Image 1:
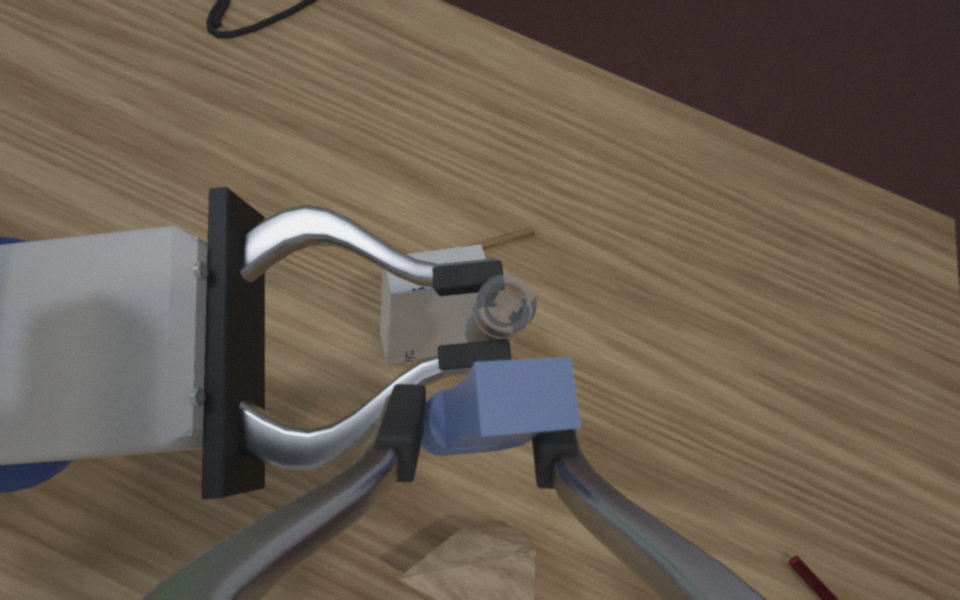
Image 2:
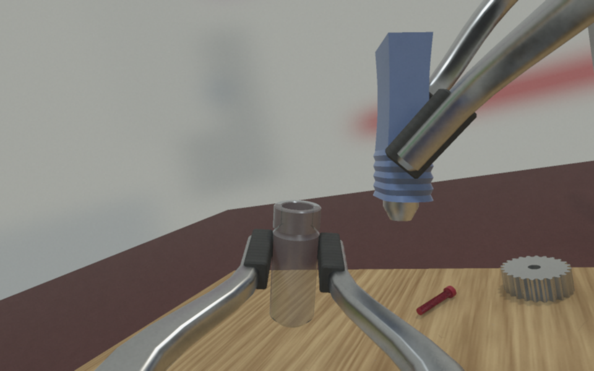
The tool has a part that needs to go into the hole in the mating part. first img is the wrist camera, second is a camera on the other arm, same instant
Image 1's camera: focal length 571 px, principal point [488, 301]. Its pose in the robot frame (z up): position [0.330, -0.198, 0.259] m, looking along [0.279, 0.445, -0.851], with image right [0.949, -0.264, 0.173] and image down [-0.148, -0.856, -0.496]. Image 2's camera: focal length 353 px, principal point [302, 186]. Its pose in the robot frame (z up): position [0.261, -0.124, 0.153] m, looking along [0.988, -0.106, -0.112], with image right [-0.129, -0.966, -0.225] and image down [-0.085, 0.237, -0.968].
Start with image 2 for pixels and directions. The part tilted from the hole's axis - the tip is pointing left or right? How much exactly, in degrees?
Right, 5 degrees
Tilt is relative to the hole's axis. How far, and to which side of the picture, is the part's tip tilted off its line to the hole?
5° to the right
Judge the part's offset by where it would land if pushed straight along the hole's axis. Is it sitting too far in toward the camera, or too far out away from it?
Too far in toward the camera
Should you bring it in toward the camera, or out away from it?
Out away from it
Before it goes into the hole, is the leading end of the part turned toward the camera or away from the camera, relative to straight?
toward
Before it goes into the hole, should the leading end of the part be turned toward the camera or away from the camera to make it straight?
away
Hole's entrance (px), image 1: [507, 302]
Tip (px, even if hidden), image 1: [464, 426]
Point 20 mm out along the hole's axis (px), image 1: [520, 282]
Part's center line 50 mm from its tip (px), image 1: [526, 395]
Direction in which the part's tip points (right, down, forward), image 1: [-0.24, 0.30, 0.92]
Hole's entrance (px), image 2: [297, 205]
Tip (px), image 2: [400, 219]
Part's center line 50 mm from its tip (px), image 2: [401, 44]
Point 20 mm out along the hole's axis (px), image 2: [301, 145]
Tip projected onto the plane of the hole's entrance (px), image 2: [400, 222]
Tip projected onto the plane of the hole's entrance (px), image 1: [463, 426]
